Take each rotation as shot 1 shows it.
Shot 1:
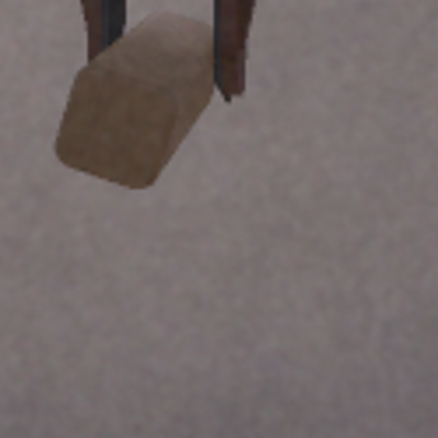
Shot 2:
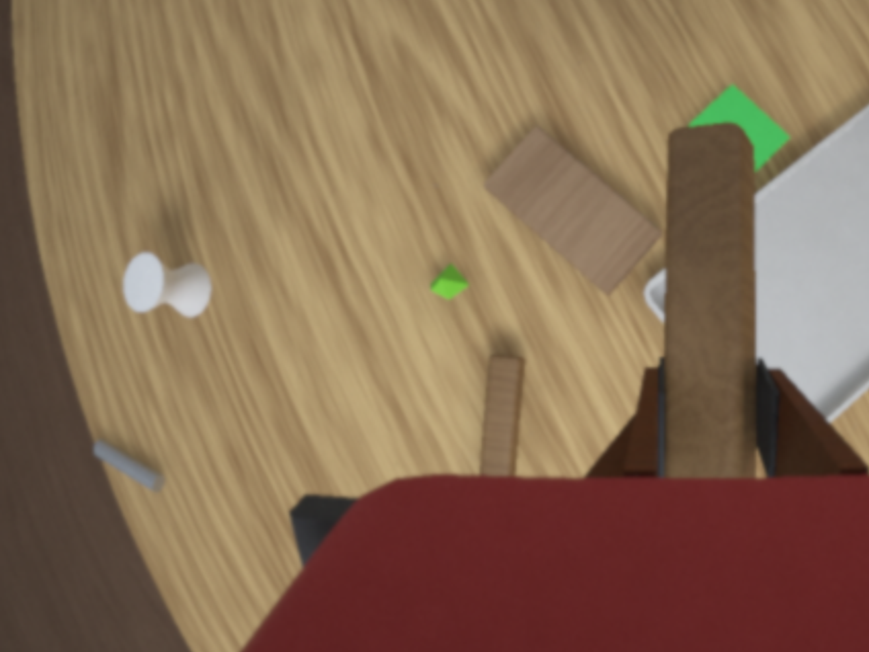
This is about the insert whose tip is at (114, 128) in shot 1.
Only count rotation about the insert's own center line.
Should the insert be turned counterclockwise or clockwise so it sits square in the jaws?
Counterclockwise
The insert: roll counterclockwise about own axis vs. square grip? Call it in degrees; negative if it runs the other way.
-20
